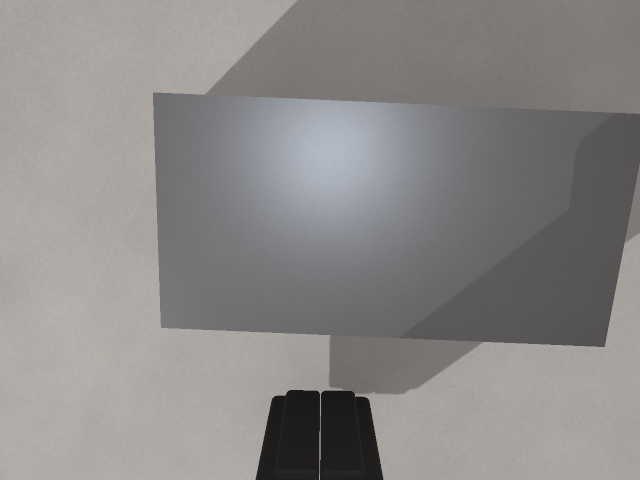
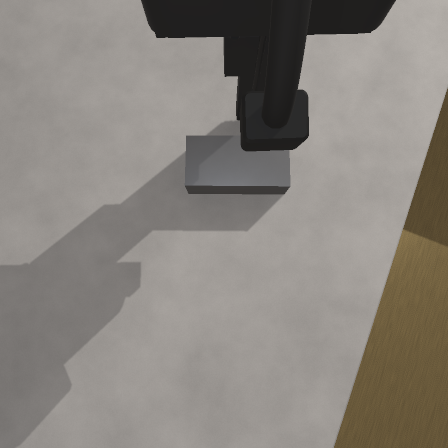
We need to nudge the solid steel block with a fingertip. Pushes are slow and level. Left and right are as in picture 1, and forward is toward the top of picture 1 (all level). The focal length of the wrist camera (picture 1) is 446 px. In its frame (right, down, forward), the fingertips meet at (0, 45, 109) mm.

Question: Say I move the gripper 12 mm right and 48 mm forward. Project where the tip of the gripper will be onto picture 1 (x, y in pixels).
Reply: (374, 231)

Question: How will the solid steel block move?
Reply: It slides along with almost no turn.

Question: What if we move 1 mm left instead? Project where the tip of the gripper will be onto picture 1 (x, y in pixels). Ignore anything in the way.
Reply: (314, 424)

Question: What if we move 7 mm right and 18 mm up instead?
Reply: (353, 479)

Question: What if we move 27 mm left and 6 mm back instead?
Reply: (209, 445)
